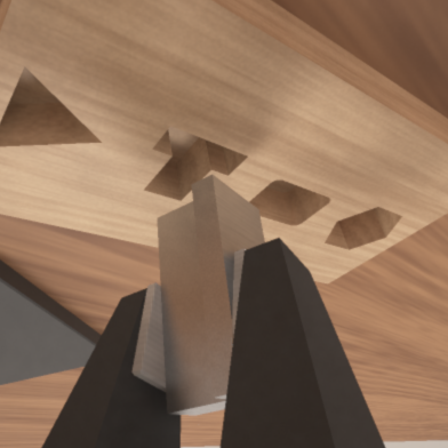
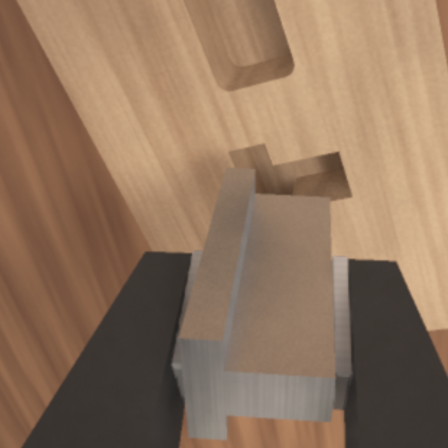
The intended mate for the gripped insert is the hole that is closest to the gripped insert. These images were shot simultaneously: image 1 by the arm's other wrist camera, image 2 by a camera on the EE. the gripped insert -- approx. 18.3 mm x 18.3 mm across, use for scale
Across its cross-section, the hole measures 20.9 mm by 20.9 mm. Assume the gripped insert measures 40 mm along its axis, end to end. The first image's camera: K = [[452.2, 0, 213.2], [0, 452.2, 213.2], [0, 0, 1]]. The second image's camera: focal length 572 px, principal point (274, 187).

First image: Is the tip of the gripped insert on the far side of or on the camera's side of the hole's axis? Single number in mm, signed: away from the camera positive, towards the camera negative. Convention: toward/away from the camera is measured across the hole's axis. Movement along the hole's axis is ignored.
-0.1

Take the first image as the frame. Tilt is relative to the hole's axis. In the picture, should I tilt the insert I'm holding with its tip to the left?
Yes

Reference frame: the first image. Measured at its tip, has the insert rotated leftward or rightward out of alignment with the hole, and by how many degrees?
Rightward, 3°

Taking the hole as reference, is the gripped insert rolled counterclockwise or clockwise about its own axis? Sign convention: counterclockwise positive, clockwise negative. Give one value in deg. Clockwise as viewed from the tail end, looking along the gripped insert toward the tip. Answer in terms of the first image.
-19

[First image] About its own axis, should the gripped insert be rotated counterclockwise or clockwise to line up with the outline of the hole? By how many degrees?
counterclockwise, 19 degrees

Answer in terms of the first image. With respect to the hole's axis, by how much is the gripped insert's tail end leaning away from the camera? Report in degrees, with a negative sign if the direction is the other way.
3

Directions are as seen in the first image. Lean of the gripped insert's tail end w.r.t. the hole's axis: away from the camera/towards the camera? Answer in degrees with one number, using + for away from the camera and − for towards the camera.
3
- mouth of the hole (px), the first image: (185, 170)
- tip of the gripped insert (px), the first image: (201, 209)
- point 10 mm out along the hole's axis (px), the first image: (191, 205)
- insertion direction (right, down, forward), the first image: [-0.15, -0.82, 0.56]
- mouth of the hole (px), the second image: (294, 185)
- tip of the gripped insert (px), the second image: (277, 213)
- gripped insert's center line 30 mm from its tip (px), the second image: (264, 337)
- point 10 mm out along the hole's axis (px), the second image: (288, 214)
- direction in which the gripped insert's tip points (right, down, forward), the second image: [0.07, -0.52, 0.85]
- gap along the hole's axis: 11.6 mm
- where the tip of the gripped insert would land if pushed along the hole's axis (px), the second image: (285, 180)
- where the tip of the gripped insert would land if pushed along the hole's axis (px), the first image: (194, 168)

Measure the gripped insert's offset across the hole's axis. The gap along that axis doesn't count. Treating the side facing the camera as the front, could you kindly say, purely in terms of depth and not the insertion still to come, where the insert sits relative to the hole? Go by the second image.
In front of it
